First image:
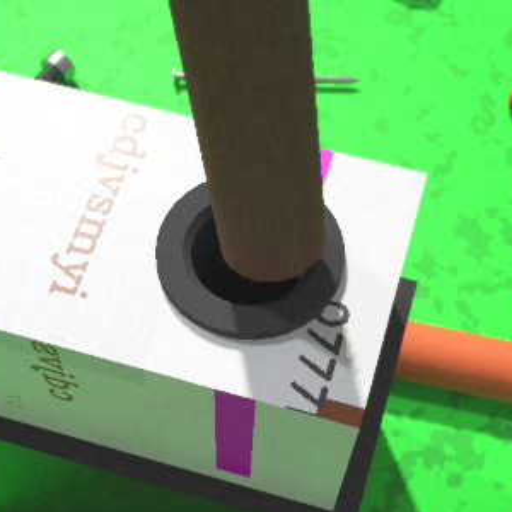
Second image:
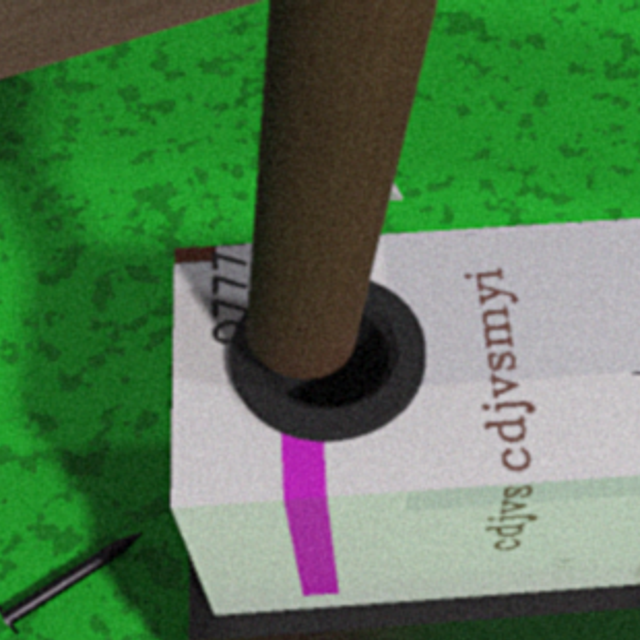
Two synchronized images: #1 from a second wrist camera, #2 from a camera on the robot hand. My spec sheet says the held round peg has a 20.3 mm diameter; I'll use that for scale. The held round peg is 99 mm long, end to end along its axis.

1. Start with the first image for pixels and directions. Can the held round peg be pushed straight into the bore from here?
No. Tilt the held round peg's back end 8.2° right and 6.7° to the near side, pivoting on its lower end. Move the held round peg 4 mm left and 1 mm to the far side. Then push it straight in.
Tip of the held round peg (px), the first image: (273, 239)
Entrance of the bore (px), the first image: (250, 249)
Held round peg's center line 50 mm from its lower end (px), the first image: (241, 20)
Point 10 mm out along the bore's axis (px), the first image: (251, 220)
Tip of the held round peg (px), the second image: (301, 330)
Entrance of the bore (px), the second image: (327, 350)
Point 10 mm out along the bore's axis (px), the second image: (324, 316)
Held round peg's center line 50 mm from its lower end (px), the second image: (332, 131)
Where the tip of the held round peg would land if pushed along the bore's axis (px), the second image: (303, 350)
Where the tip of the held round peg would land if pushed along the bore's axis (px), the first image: (271, 256)
